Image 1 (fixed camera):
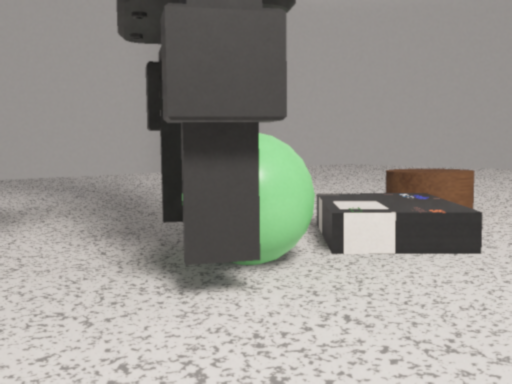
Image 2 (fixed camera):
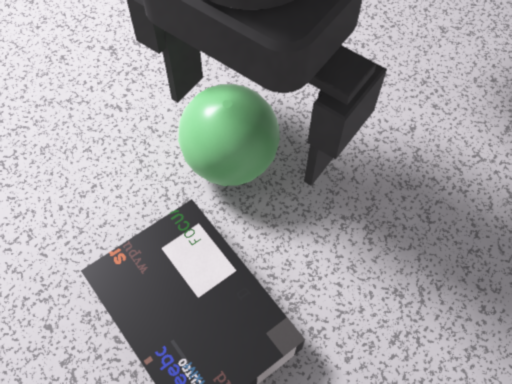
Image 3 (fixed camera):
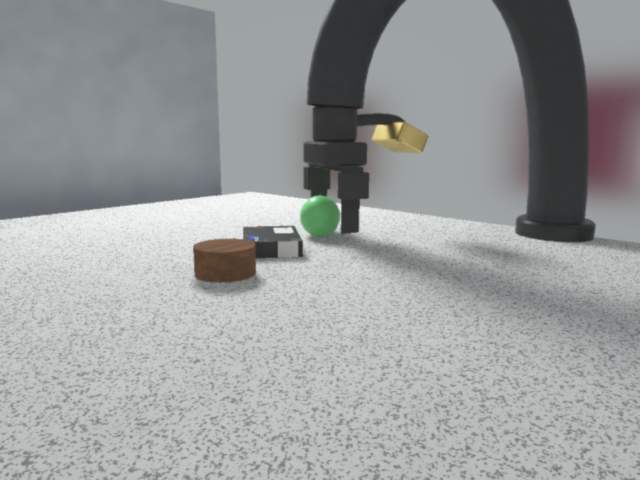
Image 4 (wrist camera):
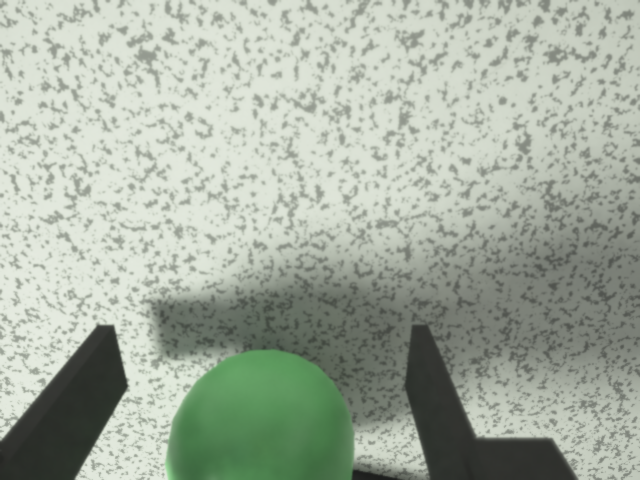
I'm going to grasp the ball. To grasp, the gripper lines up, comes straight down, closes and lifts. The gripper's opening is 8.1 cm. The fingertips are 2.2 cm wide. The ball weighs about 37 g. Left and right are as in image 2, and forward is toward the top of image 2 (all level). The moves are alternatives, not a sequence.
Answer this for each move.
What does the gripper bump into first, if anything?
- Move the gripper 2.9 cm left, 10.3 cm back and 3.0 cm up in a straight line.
Nothing
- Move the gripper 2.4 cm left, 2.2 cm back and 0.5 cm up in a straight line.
Nothing
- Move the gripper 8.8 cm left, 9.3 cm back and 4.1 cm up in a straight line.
Nothing
